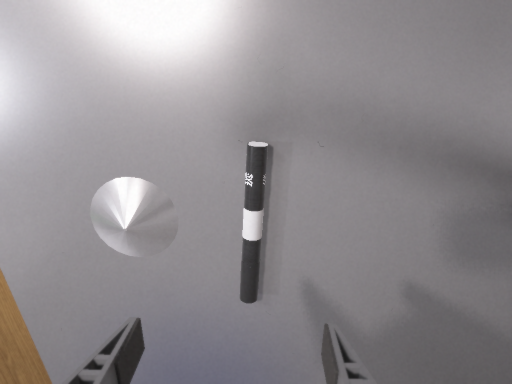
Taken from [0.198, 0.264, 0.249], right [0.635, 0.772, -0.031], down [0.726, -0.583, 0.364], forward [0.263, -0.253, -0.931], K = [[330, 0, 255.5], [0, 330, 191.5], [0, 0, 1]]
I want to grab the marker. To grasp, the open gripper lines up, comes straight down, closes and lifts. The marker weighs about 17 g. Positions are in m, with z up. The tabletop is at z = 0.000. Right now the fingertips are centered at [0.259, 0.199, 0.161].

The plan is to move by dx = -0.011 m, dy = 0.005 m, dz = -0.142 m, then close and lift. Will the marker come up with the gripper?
No
